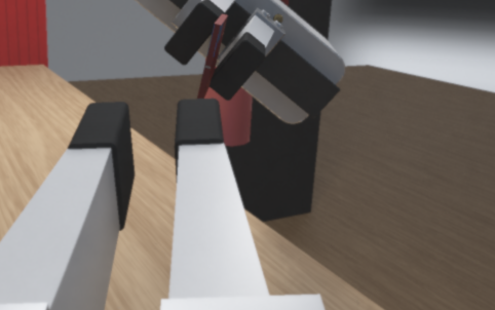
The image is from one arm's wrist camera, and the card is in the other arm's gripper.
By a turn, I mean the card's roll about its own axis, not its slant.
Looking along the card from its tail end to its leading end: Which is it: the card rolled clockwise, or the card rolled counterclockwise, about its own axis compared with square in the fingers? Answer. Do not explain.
clockwise

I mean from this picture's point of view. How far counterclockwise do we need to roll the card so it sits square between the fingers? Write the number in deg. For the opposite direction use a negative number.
-26

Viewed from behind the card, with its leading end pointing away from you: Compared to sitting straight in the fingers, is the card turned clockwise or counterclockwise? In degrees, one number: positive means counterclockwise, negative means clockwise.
-26

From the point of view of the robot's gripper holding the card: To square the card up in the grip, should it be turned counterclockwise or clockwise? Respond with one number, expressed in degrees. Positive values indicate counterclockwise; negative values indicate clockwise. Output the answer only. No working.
+26
